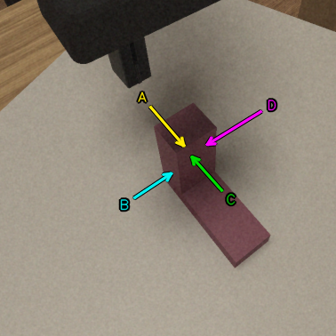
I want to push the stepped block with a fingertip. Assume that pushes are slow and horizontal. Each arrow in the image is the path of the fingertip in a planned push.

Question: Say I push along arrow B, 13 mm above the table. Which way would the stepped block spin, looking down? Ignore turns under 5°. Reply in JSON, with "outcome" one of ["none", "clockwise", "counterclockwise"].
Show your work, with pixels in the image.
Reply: The push goes from [134, 197] to [171, 173].
In the image, it goes mostly right.
The center of mass is at [199, 176]. Projected to the push's height, it's at [200, 184].
The push's line passes above the center of mass.
Pushing right, above the center of mass, turns it clockwise.
Answer: {"outcome": "clockwise"}
